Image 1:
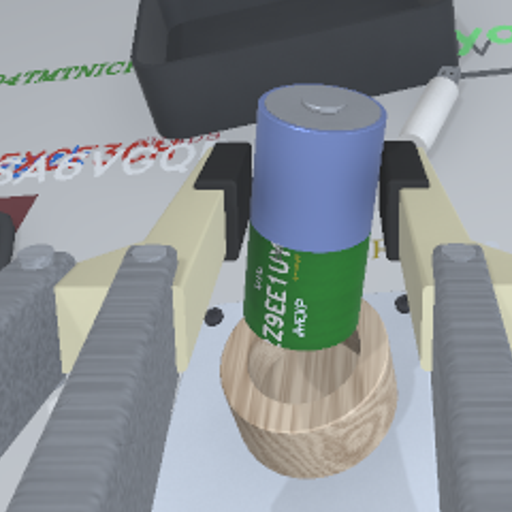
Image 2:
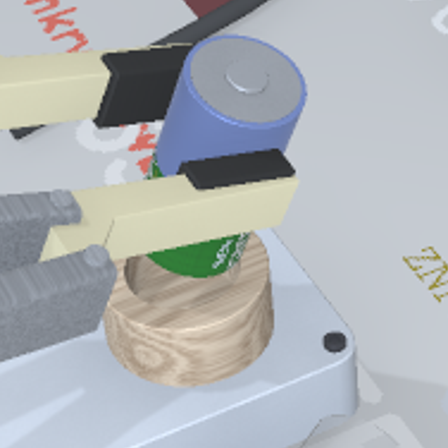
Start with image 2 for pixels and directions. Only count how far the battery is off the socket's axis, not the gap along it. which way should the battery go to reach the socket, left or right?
left

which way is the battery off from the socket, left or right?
right

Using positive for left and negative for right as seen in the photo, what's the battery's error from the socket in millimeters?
-2.3 mm

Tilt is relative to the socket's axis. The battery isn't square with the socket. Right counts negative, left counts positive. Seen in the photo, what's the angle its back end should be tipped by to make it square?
18°

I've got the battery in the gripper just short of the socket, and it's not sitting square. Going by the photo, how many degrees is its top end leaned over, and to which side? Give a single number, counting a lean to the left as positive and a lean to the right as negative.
-18°

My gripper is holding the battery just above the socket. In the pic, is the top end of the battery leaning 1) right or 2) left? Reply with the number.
1

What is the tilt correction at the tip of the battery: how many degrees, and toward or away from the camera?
9° toward the camera

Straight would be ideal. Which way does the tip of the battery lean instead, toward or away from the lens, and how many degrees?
Away from the lens, 9°

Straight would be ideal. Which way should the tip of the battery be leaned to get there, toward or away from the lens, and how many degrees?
Toward the lens, 9°
